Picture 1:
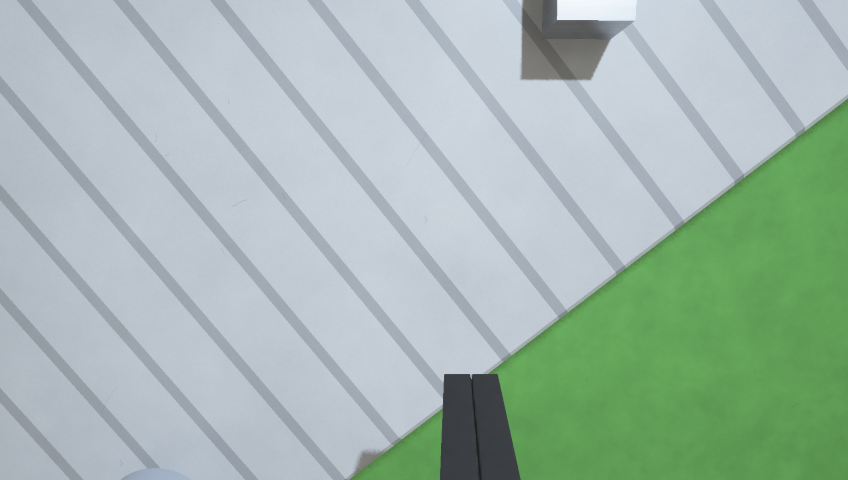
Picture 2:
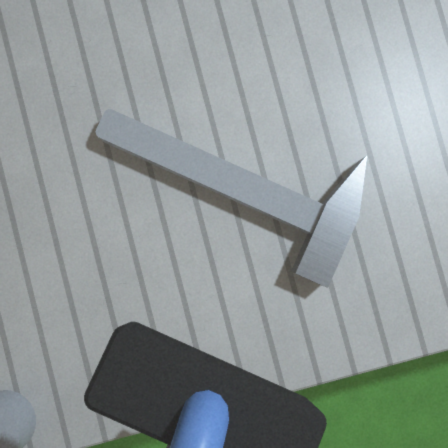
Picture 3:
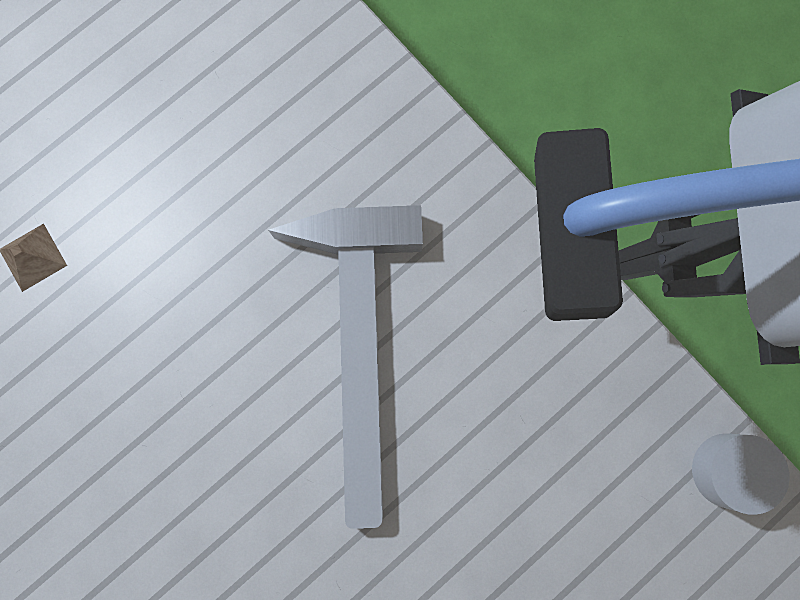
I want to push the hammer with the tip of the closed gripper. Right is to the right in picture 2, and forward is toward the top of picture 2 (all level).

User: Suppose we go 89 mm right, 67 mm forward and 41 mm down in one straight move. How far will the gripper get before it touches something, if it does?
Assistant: All the way
